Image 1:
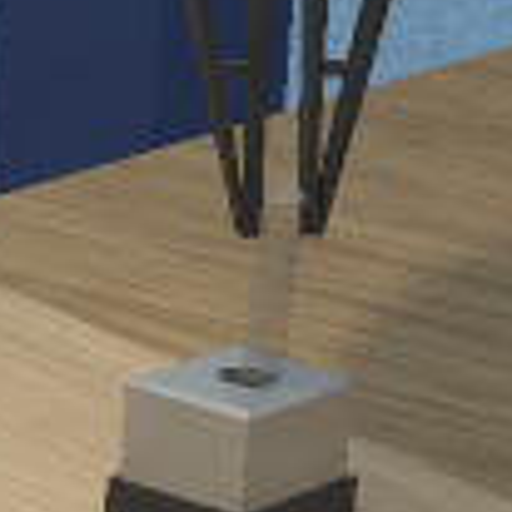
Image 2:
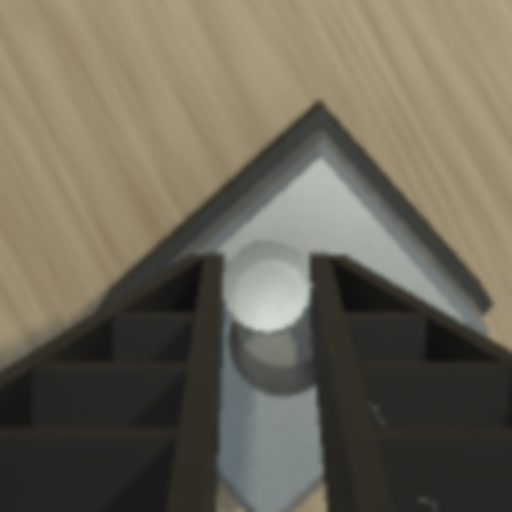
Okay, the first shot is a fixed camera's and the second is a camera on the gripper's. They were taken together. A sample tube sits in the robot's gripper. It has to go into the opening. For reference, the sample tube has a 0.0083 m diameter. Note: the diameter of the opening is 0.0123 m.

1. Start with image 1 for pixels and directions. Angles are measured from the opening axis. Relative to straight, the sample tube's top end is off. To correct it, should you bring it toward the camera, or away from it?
away

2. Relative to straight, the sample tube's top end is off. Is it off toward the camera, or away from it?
toward

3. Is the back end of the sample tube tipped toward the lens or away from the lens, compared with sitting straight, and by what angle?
Toward the lens, 11°

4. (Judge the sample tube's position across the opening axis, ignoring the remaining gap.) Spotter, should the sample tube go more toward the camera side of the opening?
No

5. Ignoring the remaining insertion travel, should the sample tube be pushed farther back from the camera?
Yes.

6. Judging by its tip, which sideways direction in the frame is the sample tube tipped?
Left

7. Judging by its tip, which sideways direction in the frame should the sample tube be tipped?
Right

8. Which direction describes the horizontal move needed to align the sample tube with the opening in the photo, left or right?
Left

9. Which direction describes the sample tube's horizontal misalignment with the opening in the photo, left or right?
Right

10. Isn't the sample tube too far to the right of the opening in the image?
Yes
